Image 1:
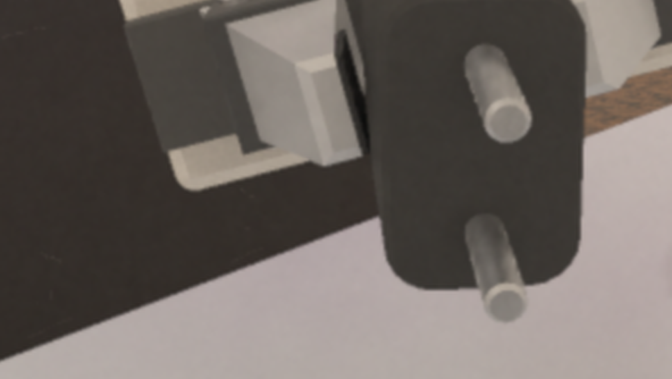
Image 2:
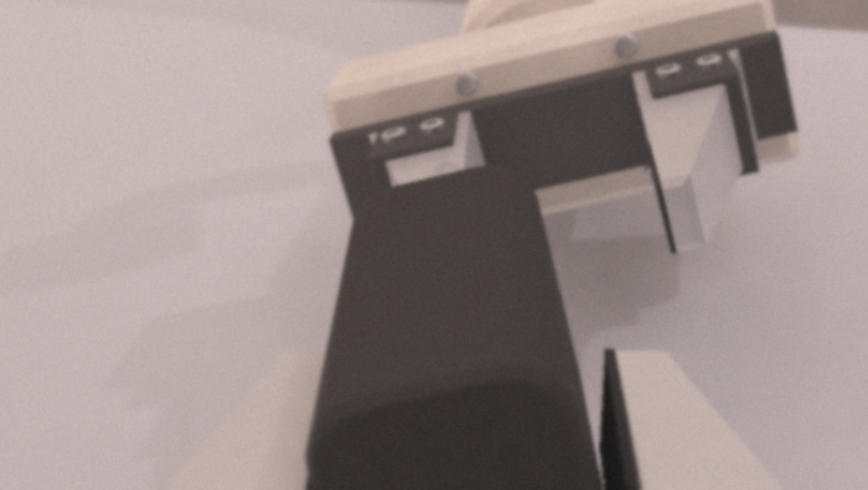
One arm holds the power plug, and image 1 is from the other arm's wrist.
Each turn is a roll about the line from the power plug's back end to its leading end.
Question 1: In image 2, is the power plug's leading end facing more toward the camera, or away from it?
Away

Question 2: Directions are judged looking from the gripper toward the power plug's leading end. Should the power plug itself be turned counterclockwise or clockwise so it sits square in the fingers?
Clockwise

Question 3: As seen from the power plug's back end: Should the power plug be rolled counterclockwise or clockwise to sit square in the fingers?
Clockwise

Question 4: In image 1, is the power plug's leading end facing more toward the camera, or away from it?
Toward
